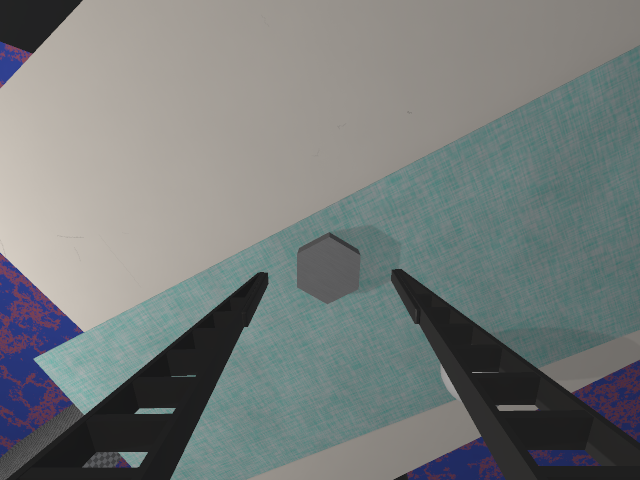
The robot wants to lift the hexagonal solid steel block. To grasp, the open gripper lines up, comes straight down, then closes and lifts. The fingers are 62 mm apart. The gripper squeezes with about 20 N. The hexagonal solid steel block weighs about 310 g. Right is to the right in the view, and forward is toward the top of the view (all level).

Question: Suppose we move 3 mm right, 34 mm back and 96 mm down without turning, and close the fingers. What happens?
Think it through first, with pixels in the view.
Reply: Open fingertips: [295, 270] and [366, 269]
Their height above the table: 8 mm
Way in: clear.
The fingers overlap it by 9 mm from their tips.
Width at the pads: 51 mm
Once gripped, the pads press on it head-on.
Weight: about 310 g
Center of mass: [328, 268], 2 mm horizontally from the middle of where it's gripped
The pads can hold that.
Answer: It's held firmly, and lifts cleanly.

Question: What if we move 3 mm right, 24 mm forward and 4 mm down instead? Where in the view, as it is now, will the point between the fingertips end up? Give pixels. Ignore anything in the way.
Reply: [335, 228]

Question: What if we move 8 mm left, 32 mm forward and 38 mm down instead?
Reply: [315, 202]

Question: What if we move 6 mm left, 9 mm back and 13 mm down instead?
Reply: [318, 281]

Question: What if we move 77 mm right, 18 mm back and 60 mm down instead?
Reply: [435, 267]

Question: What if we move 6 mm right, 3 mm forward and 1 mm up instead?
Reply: [340, 270]

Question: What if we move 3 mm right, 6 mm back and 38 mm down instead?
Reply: [332, 262]

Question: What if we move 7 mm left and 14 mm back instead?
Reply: [316, 301]
